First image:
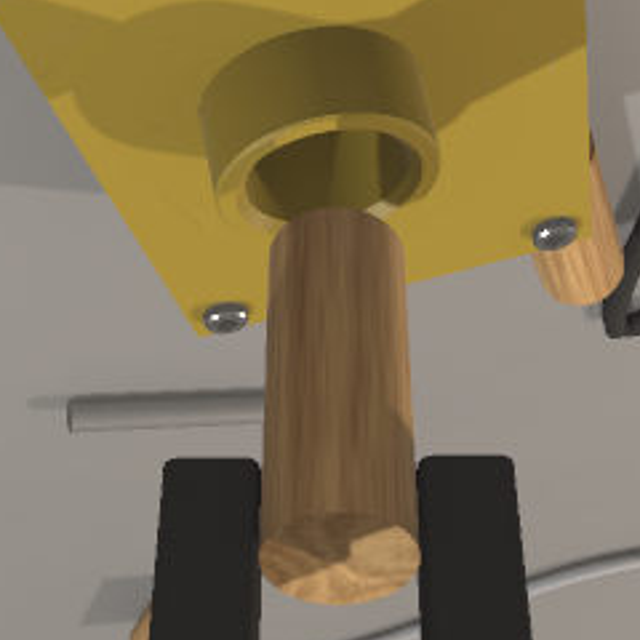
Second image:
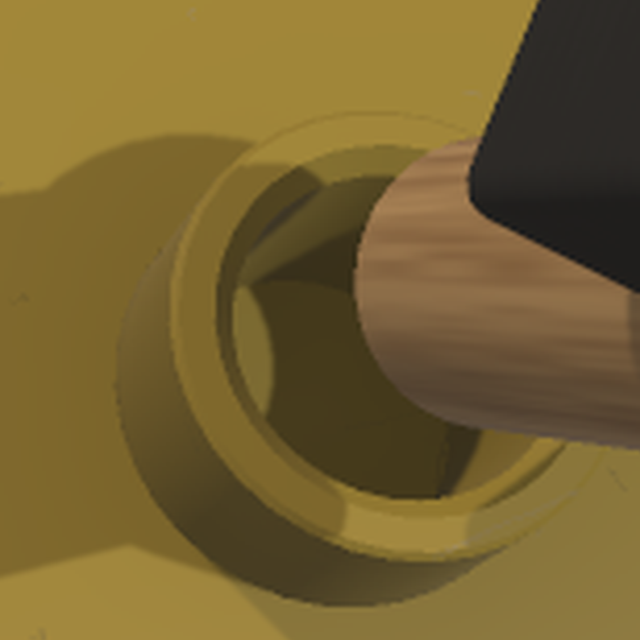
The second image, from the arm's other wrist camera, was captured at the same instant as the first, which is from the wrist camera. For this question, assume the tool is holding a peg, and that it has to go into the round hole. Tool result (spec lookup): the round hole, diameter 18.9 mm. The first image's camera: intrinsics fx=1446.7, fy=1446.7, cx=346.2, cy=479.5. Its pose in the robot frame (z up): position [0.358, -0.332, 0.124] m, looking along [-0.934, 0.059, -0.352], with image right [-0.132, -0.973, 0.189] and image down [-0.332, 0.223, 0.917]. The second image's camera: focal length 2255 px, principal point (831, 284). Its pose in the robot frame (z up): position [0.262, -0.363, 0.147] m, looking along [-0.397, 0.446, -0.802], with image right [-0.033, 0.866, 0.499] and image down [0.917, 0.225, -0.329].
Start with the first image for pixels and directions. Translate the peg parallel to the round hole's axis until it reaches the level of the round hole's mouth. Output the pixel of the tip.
(320, 186)
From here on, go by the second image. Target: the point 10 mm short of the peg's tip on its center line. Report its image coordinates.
(587, 284)
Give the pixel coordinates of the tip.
(493, 282)
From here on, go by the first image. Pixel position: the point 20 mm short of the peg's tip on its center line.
(337, 394)
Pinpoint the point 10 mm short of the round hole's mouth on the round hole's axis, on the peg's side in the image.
(346, 263)
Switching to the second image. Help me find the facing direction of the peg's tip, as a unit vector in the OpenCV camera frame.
[-0.57, -0.01, 0.82]
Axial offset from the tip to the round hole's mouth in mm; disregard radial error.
10 mm
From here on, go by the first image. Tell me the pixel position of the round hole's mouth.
(329, 186)
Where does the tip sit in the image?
(336, 259)
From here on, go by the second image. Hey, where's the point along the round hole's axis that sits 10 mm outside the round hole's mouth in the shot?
(480, 266)
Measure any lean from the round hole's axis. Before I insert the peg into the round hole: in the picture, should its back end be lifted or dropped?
Lifted
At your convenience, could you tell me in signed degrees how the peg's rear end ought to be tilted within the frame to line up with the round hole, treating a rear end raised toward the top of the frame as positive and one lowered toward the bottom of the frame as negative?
+18.8°
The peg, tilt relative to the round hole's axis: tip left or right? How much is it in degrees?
6.6° left
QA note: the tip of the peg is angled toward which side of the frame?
Left
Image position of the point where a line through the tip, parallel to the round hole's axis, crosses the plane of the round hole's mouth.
(427, 339)
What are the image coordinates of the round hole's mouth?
(412, 327)
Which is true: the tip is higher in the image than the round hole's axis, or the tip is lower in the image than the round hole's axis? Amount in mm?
1 mm lower
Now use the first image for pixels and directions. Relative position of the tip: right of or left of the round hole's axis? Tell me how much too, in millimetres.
1 mm left
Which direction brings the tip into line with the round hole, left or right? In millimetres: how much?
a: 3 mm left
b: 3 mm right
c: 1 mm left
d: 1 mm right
d
